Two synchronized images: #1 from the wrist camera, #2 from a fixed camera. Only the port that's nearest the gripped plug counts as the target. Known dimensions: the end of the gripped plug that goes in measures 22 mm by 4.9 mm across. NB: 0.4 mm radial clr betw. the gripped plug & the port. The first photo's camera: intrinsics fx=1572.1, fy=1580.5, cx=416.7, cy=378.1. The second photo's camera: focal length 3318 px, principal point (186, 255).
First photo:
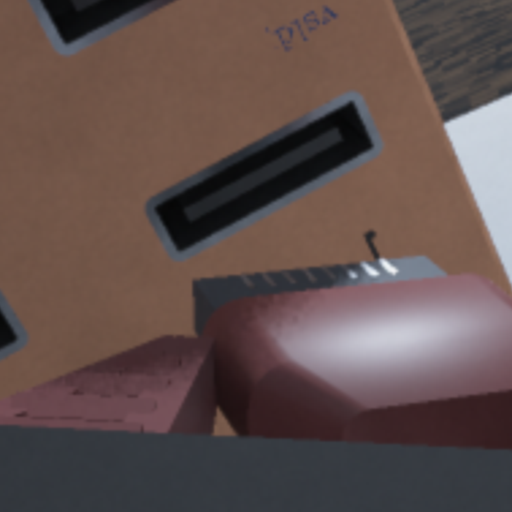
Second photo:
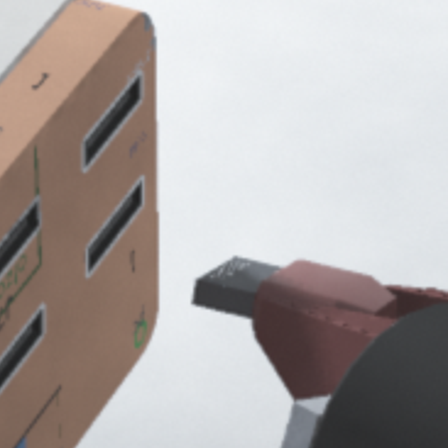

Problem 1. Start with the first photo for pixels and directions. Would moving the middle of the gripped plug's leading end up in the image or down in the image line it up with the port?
Up

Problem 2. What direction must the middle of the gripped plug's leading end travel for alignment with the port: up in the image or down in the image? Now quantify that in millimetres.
4.5 mm up

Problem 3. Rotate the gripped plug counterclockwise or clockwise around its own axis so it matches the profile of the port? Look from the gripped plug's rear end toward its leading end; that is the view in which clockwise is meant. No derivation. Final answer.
Counterclockwise

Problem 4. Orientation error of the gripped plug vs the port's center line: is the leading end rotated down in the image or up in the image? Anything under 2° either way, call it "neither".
neither
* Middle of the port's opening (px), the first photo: (265, 176)
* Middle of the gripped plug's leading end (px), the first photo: (310, 291)
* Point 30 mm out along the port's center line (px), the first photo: (351, 280)
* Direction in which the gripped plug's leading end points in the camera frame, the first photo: [-0.37, -0.38, 0.85]
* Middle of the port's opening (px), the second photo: (115, 226)
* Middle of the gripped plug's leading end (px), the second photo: (212, 279)
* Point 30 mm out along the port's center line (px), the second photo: (267, 268)
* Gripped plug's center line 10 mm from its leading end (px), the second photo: (265, 292)
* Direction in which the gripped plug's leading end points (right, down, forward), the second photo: [-0.93, -0.22, 0.29]
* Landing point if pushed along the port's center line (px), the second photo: (109, 250)
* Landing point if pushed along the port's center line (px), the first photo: (257, 220)
